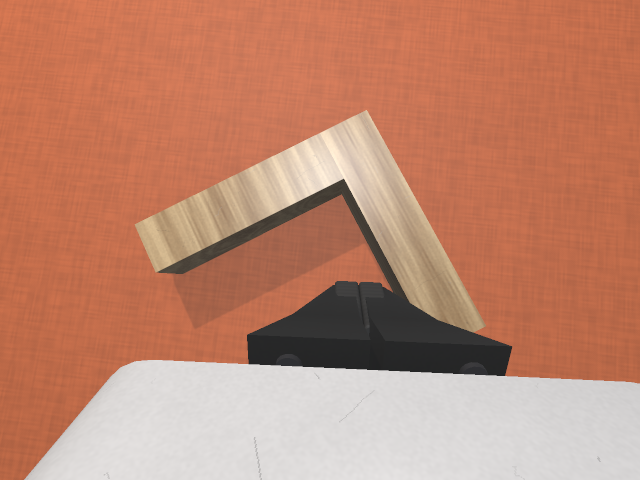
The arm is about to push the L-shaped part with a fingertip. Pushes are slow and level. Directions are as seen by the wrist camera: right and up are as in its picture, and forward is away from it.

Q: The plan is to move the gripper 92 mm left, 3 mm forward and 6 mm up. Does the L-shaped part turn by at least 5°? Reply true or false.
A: false

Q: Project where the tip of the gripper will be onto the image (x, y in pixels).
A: (99, 275)

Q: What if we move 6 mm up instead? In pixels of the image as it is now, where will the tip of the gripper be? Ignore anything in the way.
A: (357, 275)
